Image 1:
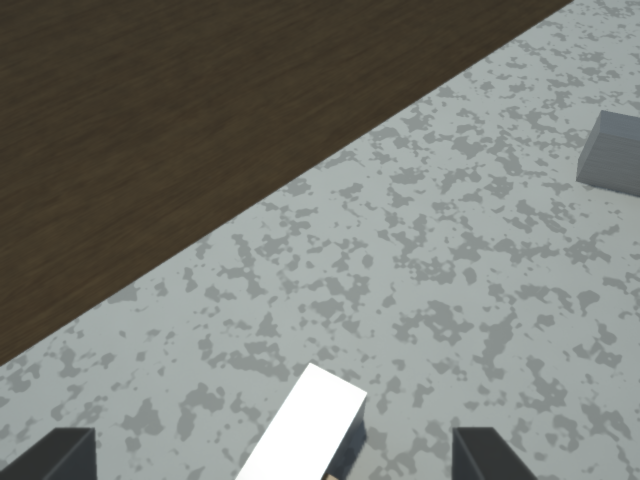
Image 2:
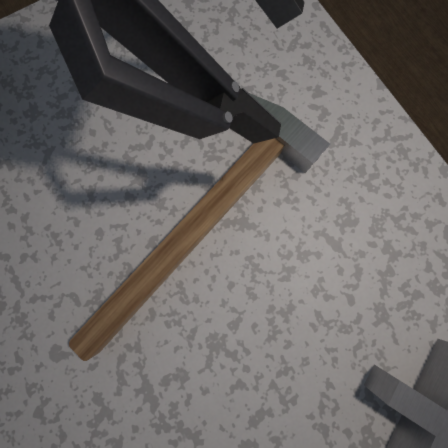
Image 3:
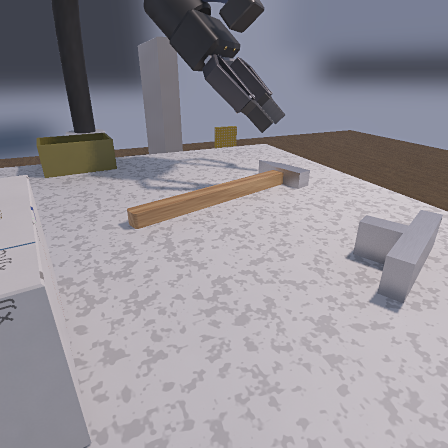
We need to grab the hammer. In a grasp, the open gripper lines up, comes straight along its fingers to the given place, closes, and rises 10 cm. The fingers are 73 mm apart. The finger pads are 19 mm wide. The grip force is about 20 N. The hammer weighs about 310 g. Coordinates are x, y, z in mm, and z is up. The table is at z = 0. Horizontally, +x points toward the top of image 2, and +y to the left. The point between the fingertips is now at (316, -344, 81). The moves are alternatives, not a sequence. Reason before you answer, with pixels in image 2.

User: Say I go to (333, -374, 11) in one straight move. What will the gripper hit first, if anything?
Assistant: Path of the gripper's tip: (279, 72) to (297, 113)
Height above the table: 81 mm to 11 mm
After 66 mm, a finger hits the hammer at (278, 151).
Answer: The hammer

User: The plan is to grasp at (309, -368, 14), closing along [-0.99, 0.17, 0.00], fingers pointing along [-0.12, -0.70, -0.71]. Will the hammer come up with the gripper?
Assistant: Open fingertips: (287, 177) and (298, 98)
Their height above the table: 14 mm
Way in: clear.
The fingers overlap it by 21 mm from their tips.
They meet a corner or a slope.
That's too steep for friction to hold.
Answer: No

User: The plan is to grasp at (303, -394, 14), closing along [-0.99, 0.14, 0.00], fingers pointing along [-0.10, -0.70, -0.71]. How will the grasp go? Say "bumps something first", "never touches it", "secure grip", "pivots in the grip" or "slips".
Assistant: Open fingertips: (320, 184) and (327, 104)
Their height above the table: 14 mm
Way in: clear.
The fingers overlap it by 21 mm from their tips.
Width at the pads: 33 mm
Once gripped, the pads press on it about 15° from head-on.
Weight: about 310 g
Center of mass: (271, 148)
That's more twist than the pads can resist.
Answer: pivots in the grip

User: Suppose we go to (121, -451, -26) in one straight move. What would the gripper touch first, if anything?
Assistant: Path of the gripper's tip: (279, 72) to (387, 361)
Height above the table: 81 mm to -26 mm
After 173 mm, a finger hits the table at (344, 341).
Answer: The table

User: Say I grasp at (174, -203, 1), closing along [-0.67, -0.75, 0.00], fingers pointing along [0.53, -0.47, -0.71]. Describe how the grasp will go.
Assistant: Open fingertips: (61, 271) and (123, 333)
Their height above the table: 1 mm
Way in: a finger hits the table at (114, 346).
Answer: A finger hits the table on the way in.
